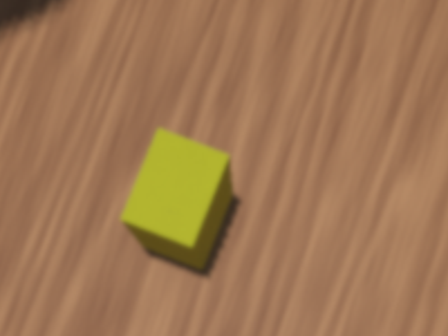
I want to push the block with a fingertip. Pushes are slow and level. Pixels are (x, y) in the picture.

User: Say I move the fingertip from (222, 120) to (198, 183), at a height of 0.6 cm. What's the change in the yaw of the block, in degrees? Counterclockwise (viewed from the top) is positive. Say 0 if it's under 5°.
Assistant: 0
